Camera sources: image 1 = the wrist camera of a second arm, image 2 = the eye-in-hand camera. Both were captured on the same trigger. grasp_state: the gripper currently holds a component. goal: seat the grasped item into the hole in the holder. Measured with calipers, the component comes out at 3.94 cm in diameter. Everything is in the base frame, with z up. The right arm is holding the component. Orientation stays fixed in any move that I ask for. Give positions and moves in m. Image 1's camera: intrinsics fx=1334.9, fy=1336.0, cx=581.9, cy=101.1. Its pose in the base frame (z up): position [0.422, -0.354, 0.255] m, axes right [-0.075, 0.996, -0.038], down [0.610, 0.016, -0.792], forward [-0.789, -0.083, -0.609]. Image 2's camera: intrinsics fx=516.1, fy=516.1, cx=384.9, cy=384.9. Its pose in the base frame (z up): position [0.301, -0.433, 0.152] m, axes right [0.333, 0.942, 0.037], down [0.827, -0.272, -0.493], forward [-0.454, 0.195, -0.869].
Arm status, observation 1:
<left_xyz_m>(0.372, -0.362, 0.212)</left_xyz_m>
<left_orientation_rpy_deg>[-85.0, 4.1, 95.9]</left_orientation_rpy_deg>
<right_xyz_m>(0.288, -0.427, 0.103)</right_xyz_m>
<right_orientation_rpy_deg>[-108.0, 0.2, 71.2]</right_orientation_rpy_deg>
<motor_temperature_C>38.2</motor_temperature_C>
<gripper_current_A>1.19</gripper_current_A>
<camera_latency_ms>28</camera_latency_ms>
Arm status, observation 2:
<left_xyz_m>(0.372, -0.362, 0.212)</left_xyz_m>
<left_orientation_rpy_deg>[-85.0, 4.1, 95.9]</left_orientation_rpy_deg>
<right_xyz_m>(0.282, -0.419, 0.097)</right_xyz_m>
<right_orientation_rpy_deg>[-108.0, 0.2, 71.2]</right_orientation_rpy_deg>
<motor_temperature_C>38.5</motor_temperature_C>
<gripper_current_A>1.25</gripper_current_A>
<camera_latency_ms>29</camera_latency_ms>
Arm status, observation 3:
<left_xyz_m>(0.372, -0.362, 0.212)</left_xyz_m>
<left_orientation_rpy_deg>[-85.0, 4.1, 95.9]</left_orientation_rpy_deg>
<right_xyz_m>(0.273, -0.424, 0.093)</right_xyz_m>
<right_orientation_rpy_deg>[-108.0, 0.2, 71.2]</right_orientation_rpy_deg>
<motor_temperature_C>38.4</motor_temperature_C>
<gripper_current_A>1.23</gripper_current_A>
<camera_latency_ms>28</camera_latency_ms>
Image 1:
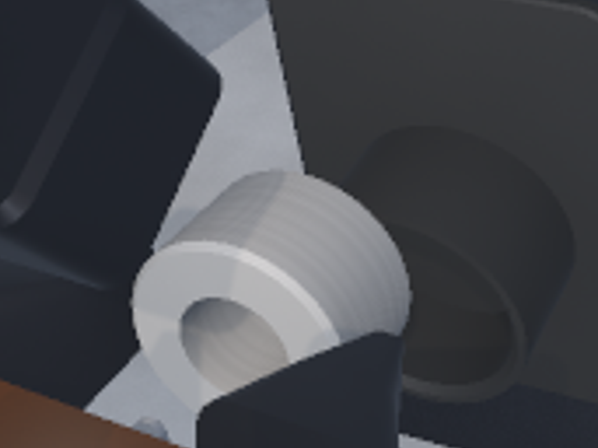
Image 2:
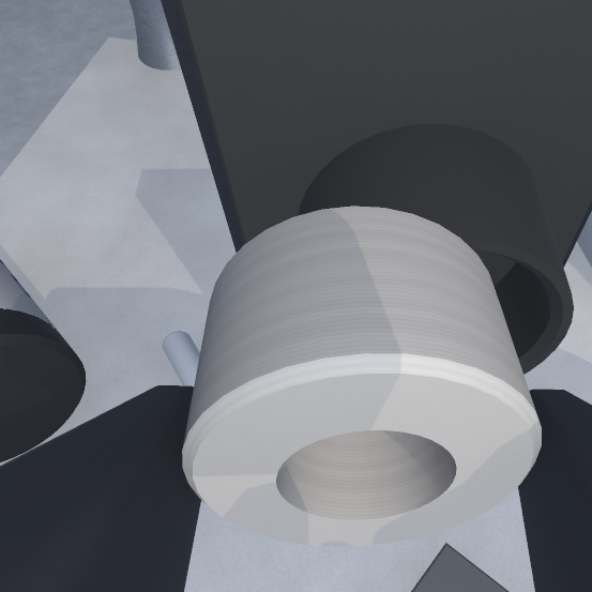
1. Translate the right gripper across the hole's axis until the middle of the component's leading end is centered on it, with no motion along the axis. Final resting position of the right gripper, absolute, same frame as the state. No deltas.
(0.277, -0.411, 0.079)

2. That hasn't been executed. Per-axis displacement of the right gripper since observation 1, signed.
(-0.015, 0.003, -0.010)
